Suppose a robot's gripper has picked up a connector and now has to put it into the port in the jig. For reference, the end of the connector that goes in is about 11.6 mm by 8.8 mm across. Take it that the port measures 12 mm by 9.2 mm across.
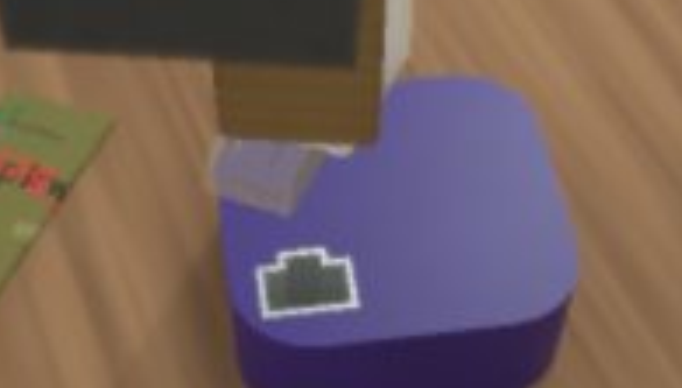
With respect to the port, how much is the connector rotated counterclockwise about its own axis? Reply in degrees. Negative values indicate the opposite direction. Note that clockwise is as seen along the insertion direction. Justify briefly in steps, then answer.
Across its tip, its midline runs from [204, 172] to [290, 199]
Matched to the port, that would run from [204, 179] to [290, 192]
So it's rolled about 12° clockwise
Answer: -12

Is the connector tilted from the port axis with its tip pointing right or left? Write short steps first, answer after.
Tip at [247, 186]
10 mm back along its center line: [274, 135]
If it were straight, that would be at [244, 134]
The difference has a component of 30.5 px right
At about 8.19 px/mm, that's 30.5 / 8.19 = 3.7 mm
Its back end leans asin(3.7 / 10) = 22° that way, so its tip points left
Answer: Left
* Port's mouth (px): [307, 287]
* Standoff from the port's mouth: 23.7 mm
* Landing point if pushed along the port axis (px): [255, 290]
